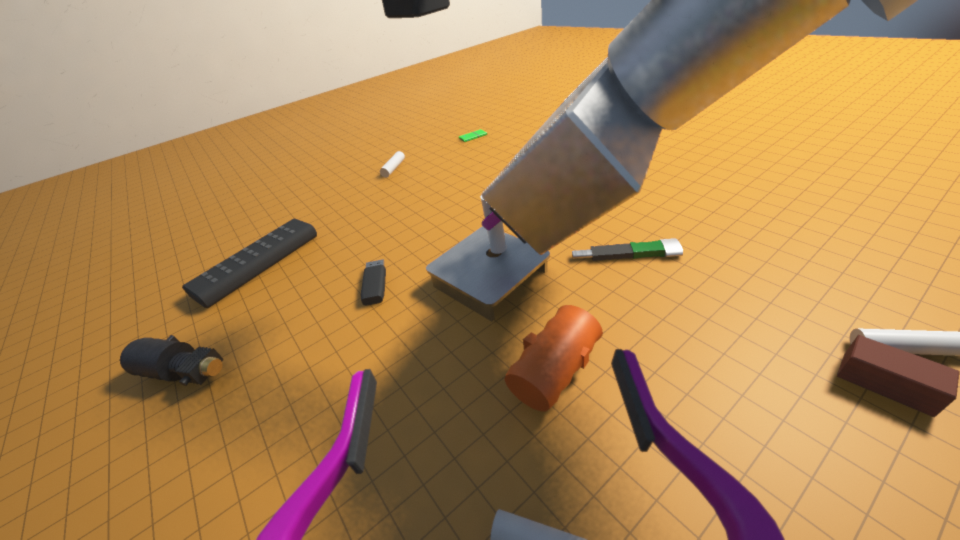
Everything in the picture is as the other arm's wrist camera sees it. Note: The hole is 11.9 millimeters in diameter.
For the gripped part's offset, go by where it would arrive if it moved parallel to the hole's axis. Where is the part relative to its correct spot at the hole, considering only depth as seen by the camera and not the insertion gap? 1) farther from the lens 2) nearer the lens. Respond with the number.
1
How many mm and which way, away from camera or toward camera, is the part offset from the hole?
2.5 mm away from the camera.
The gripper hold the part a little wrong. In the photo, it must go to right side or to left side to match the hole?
Left side
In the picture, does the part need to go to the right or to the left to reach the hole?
It needs to go to the left.
